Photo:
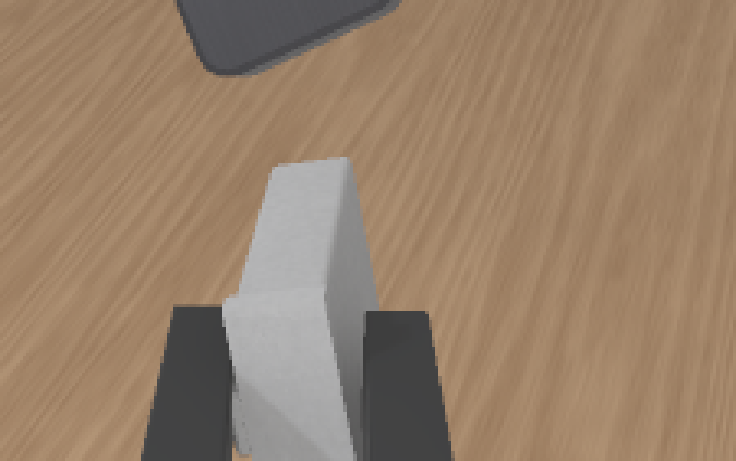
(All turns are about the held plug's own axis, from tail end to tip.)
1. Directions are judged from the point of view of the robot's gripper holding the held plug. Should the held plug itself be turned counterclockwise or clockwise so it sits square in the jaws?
clockwise
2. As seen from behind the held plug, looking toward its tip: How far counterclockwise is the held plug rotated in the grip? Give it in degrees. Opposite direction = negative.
12
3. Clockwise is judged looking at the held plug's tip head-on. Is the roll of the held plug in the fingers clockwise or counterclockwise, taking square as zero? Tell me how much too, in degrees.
12° clockwise
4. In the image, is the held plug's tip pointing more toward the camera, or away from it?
away
